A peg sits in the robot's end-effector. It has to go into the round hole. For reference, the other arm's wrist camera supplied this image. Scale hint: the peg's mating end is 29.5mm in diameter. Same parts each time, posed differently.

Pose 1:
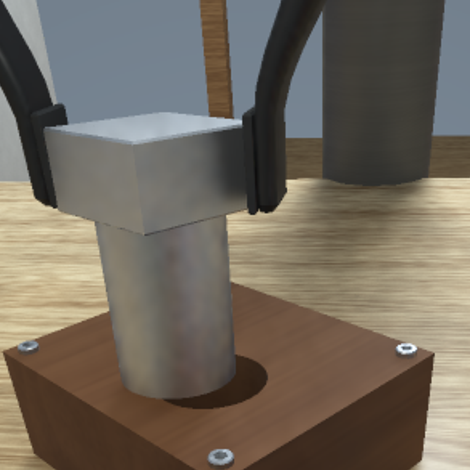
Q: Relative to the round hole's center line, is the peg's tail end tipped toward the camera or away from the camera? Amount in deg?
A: away, 3°
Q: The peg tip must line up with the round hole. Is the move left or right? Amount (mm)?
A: right, 8.0 mm

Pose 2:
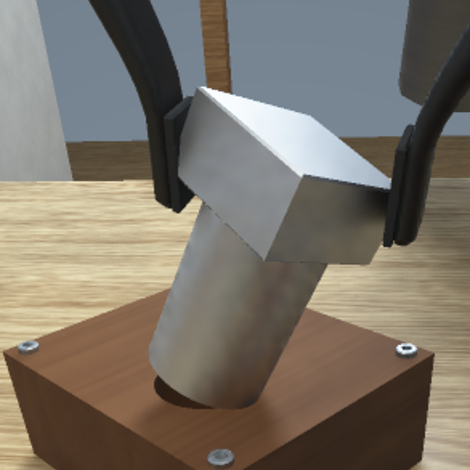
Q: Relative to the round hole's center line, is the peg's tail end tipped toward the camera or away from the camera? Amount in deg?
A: toward, 7°
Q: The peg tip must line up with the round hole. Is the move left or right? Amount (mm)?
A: right, 0.8 mm

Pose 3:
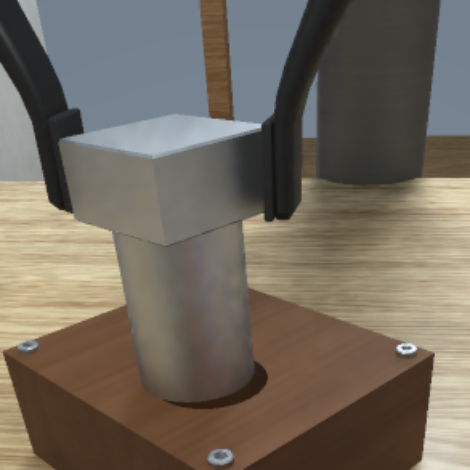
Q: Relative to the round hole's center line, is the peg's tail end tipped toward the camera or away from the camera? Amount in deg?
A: 0°
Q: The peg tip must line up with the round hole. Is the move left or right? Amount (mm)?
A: right, 3.2 mm

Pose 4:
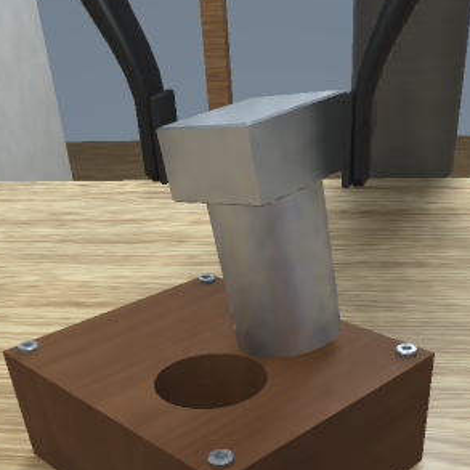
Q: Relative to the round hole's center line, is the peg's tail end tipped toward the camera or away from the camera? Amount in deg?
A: away, 3°
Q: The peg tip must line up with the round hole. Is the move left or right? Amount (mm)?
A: left, 22.0 mm

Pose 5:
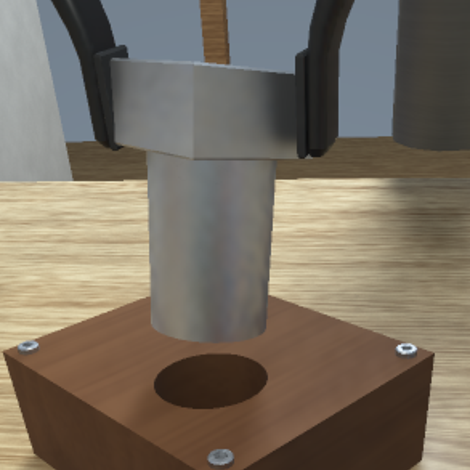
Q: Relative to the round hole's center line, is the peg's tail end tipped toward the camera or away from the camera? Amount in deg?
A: away, 7°
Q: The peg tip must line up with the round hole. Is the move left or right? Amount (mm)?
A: left, 1.0 mm

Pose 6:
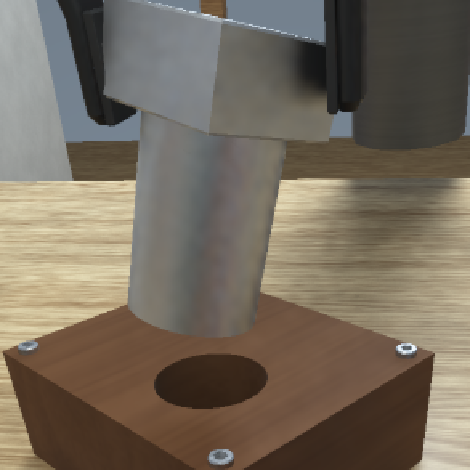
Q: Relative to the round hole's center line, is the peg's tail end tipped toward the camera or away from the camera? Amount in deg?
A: away, 2°
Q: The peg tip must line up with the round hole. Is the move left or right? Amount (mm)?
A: right, 2.7 mm

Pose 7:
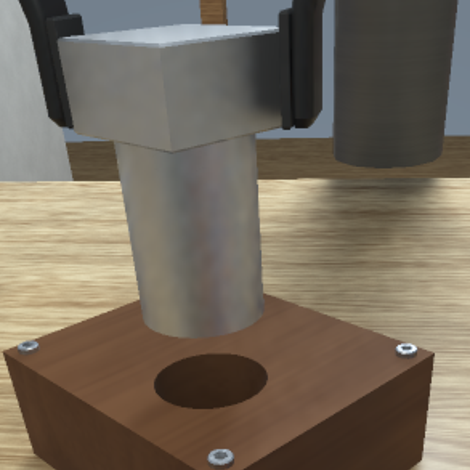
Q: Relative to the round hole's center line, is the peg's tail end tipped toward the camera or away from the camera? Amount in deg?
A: 0°
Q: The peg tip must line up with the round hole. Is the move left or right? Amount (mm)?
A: 0.0 mm
